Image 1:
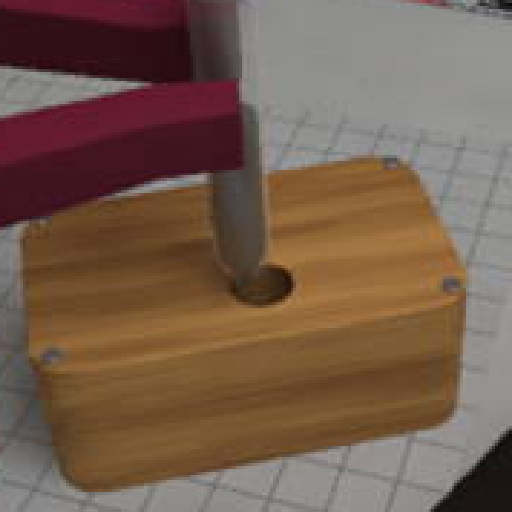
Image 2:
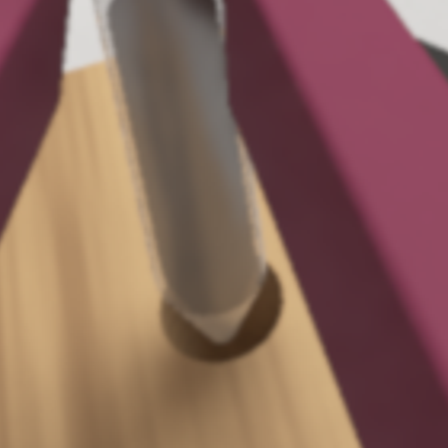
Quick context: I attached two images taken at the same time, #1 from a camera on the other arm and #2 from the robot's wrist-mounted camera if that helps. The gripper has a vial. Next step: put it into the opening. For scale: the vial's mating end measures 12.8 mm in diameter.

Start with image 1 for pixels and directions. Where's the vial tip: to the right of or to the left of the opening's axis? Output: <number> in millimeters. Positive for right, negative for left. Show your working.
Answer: Tip at [245, 284], opening at [261, 284]
Gap along the axis ≈ 0.3 mm
Pushed straight in, it lands at [245, 285]
Its miss has a component of 16.1 px left
Scale that way ≈ 4.31 px/mm
Offset = 16.1 / 4.31 = 3.7 mm
So: -3.7
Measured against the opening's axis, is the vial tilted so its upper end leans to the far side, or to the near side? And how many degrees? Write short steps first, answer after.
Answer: If it were straight, the vial would be seen about 48° from end-on
It's seen about 43° from end-on
Its upper end leans 48 - 43 = 5° to the near side, so its tip points to the far side
So: 5° to the near side
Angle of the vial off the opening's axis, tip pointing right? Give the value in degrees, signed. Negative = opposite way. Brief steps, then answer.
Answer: Tip at [245, 284]
50 mm back along its center line: [230, 115]
If it were straight, that would be at [229, 102]
The difference has a component of 0.1 px right
At about 4.95 px/mm, that's 0.1 / 4.95 = 0.0 mm
Its upper end leans asin(0.0 / 50) = 0° that way
So: 0
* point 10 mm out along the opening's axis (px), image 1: [259, 251]
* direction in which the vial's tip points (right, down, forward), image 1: [0.04, 0.70, 0.71]
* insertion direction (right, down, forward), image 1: [0.04, 0.76, 0.65]
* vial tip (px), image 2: [221, 329]
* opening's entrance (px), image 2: [221, 303]
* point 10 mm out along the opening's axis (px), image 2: [203, 248]
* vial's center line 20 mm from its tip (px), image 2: [199, 214]
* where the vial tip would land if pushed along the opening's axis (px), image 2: [222, 331]
